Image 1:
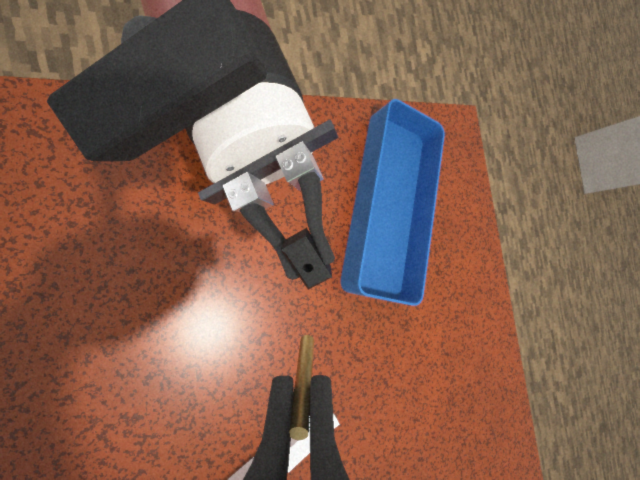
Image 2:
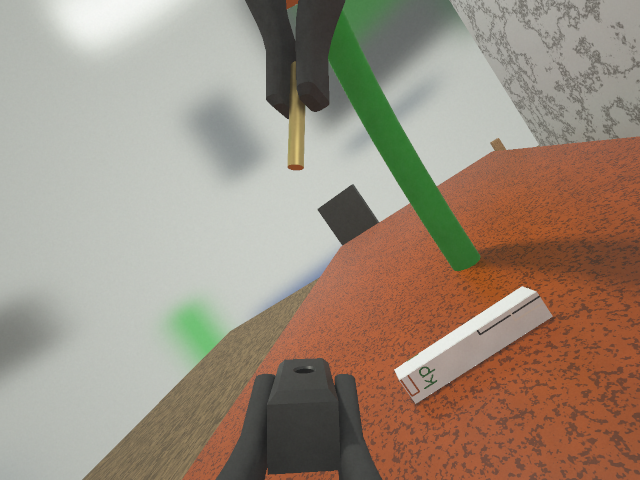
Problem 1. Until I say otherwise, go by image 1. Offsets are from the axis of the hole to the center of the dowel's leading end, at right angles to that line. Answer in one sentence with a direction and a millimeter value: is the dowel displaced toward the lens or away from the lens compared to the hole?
It is displaced 1 mm toward the lens.
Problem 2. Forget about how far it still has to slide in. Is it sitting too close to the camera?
Yes
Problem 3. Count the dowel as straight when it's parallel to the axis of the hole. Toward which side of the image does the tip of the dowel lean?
Right
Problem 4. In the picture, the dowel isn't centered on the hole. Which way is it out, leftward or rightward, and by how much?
Rightward, 1 mm
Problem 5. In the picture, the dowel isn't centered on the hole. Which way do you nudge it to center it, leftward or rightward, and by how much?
Leftward, 1 mm
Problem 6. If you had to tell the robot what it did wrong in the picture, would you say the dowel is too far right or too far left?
I'd say it's too far right.
